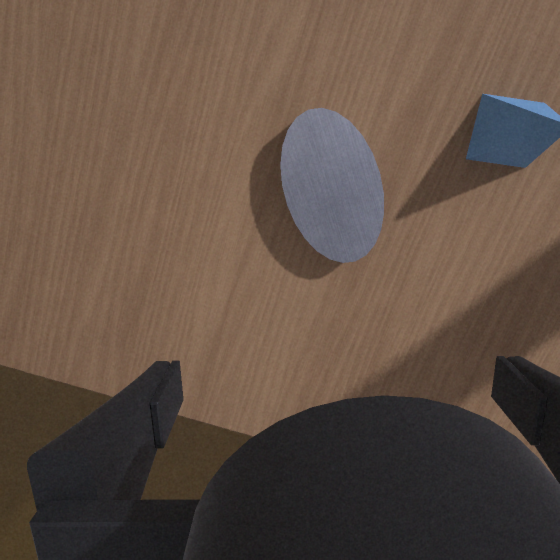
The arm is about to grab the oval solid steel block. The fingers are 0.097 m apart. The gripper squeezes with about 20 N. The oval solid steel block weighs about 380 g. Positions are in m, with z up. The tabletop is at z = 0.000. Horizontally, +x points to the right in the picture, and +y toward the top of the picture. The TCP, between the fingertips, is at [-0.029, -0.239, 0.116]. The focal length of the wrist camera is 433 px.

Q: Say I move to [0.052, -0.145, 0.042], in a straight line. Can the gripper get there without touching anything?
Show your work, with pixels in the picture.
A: Path of the gripper's tip: [336, 378] to [523, 84]
Height above the table: 0.116 m to 0.042 m
Nothing is in the way.
Answer: Yes

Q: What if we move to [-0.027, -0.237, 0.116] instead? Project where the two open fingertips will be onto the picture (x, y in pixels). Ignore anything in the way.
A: [188, 373] and [501, 369]

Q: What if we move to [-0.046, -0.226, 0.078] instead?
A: [159, 300] and [408, 296]

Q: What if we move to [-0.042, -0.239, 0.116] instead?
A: [141, 378] and [451, 374]
